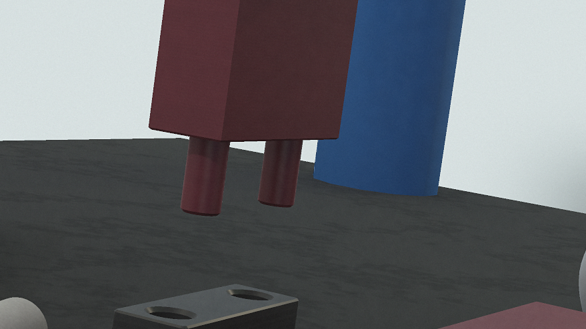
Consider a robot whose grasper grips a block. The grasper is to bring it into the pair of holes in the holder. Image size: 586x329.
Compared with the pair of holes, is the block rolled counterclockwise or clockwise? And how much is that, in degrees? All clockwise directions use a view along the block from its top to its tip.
0 deg
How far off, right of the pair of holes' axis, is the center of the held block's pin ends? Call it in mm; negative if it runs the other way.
+3
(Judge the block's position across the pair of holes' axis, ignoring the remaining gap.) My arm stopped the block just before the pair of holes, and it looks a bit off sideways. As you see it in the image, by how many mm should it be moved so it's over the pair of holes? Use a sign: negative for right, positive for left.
+3 mm
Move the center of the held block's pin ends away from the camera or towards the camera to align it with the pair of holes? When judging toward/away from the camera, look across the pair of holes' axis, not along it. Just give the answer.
towards
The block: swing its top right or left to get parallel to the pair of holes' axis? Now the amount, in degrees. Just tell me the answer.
0 deg
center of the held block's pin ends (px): [239, 208]
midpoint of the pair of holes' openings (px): [212, 303]
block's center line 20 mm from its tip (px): [253, 110]
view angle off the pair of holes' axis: 79 deg
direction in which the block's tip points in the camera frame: [-0.14, 0.98, 0.11]
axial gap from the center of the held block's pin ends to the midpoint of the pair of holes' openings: 19 mm
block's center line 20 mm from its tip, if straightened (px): [252, 110]
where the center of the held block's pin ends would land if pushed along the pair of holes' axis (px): [227, 299]
